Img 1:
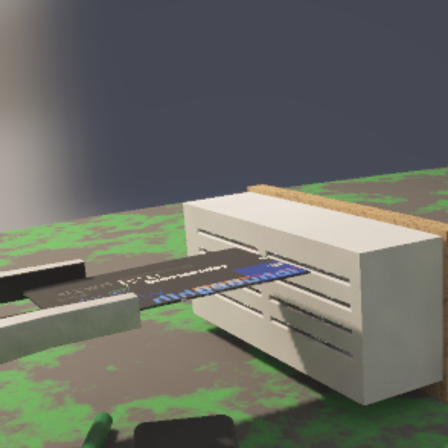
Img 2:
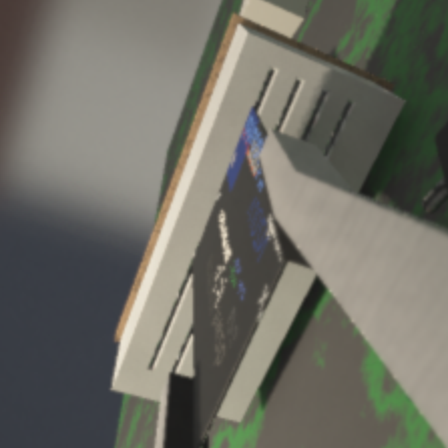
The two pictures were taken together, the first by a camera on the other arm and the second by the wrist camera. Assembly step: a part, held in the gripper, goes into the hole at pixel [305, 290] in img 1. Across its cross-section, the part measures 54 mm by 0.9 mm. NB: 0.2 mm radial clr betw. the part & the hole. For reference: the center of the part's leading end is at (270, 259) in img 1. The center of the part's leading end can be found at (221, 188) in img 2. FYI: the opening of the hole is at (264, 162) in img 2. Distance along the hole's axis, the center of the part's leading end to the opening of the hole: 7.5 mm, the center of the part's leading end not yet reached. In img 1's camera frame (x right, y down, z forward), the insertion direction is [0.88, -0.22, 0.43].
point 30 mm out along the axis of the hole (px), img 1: (232, 307)
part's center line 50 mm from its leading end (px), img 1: (142, 286)
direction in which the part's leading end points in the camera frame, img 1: [0.88, -0.22, 0.42]
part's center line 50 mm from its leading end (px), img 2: (232, 259)
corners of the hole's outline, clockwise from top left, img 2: (296, 83), (300, 85), (236, 233), (232, 232)
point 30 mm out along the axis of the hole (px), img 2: (277, 194)
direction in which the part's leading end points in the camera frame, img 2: [-0.09, -0.46, 0.88]
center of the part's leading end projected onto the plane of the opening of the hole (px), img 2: (220, 181)
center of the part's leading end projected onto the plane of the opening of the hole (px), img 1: (288, 255)

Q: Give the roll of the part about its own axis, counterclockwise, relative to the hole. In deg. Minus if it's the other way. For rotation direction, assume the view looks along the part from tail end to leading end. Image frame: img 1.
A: 1

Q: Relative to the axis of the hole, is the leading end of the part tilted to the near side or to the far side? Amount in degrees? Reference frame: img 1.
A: 0 deg

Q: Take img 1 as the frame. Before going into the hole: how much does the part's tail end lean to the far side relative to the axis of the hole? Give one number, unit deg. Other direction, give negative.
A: 0

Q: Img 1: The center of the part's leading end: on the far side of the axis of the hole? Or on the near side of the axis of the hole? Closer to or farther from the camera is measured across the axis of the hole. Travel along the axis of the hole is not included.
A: far side

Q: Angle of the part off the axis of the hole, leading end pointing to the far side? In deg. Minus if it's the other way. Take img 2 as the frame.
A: 0

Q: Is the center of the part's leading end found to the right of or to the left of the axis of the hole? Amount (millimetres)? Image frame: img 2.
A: left, 15.3 mm

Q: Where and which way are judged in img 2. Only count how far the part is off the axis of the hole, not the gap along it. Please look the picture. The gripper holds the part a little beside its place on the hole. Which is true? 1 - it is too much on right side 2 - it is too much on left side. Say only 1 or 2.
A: 2
